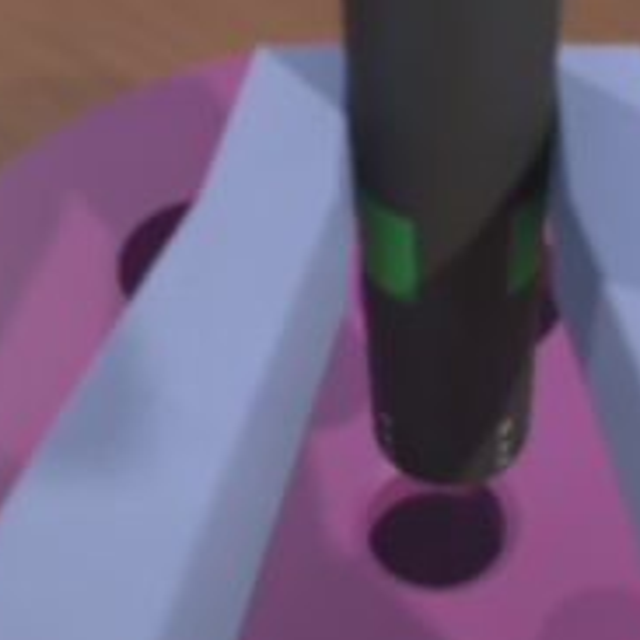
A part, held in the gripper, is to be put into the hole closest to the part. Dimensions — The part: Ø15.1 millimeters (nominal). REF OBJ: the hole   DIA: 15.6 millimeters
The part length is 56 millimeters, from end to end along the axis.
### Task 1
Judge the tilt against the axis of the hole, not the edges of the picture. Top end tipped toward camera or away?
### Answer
away
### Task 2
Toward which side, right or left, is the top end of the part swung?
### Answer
left
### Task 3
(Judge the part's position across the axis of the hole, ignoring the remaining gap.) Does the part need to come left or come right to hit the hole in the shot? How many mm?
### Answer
Left, 1.1 mm
